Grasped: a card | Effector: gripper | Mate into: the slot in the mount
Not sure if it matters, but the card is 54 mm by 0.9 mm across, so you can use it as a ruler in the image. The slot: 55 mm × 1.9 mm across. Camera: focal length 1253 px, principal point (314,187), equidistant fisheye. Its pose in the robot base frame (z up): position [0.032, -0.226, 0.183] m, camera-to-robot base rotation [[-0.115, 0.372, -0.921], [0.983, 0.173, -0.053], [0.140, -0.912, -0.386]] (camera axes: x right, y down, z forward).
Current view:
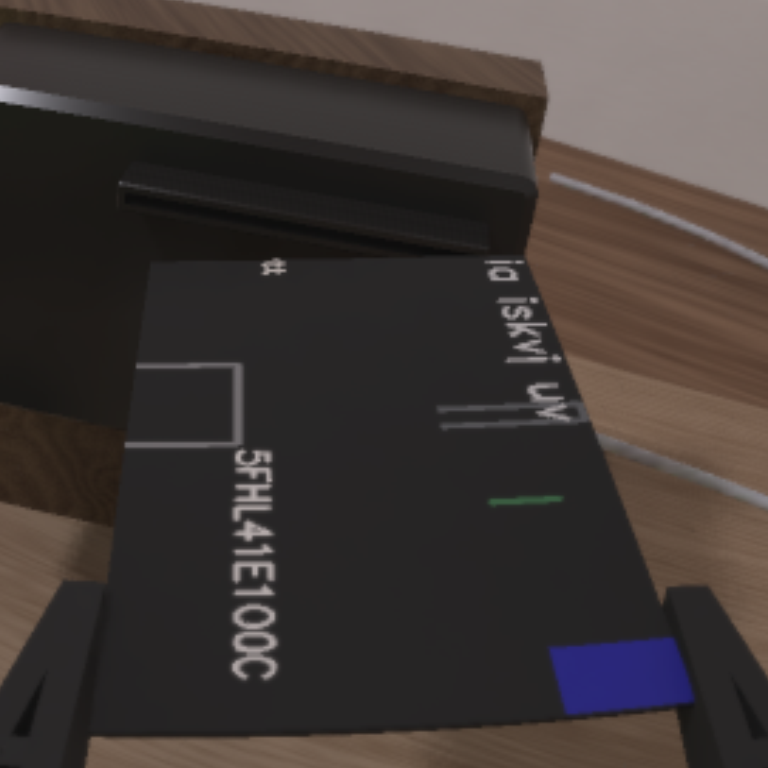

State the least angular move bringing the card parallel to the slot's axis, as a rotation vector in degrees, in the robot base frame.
[0, -2, -10]
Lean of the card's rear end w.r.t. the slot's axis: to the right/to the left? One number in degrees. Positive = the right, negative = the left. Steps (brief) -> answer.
Tip at (339,260)
50 mm back along its center line: (367,479)
If it were straight, that would be at (294,457)
The difference has a component of 77.2 px to the right
At about 9.19 px/mm, that's 77.2 / 9.19 = 8.4 mm
Its rear end leans asin(8.4 / 50) = 10° that way, so its tip points to the left
So: +10
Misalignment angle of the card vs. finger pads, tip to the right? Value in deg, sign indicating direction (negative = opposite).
-4
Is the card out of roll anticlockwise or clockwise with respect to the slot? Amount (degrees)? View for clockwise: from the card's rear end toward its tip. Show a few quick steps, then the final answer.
Across its tip, its midline runs from (160,263) to (514,257)
Matched to the slot, that would run from (161,242) to (511,277)
So it's rolled about 8° anticlockwise
So: anticlockwise, 8°
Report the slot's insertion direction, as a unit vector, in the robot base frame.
[-1.00, 0.00, 0.00]
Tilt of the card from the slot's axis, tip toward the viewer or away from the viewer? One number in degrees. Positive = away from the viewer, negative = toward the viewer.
-1
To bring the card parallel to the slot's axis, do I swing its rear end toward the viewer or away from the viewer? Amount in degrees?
toward, 1°
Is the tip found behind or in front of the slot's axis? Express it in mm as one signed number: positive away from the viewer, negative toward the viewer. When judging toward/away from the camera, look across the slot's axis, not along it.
-2.0
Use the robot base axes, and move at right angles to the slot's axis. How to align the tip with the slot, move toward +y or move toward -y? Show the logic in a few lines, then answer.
Move to the right ≈ -6.8 mm, along [0.00, 1.00, -0.10]
Move away from the viewer ≈ 2.0 mm, along [0.00, -0.10, -1.00]
y: -6.8 × 1.0 + 2.0 × -0.1 = -7.0 mm
So: -y
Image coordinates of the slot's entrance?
(299,229)
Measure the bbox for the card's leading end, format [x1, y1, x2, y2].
[160, 254, 515, 266]
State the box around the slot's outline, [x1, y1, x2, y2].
[127, 192, 476, 265]
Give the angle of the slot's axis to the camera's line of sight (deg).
25°
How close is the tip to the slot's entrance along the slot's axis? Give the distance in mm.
11.3 mm
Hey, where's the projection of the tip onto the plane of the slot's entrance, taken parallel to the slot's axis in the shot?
(346,229)
